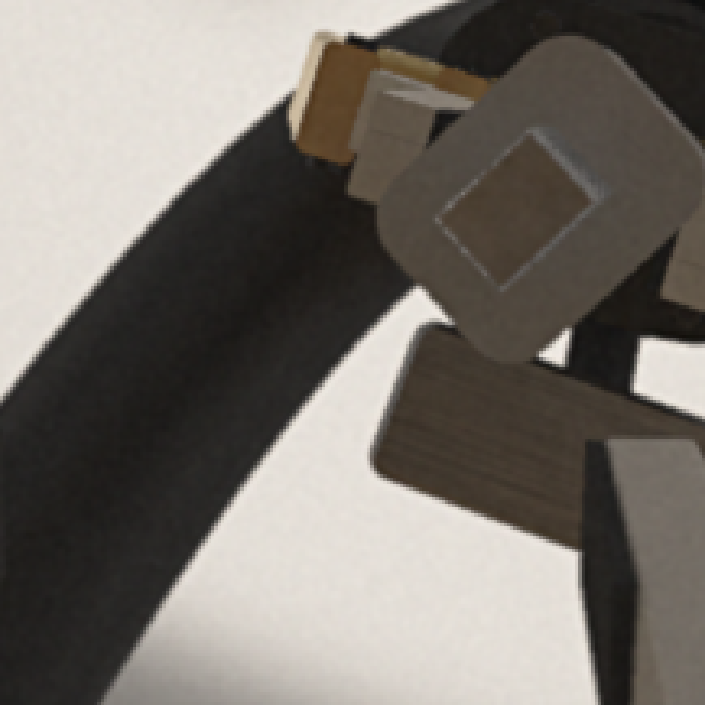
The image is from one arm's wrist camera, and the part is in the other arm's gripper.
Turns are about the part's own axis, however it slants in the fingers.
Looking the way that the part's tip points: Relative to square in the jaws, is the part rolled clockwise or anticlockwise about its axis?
anticlockwise
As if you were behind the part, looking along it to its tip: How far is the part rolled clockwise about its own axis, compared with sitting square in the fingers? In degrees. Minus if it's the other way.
-29.7
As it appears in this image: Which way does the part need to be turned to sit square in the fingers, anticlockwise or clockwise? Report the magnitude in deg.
29.7 degrees anticlockwise
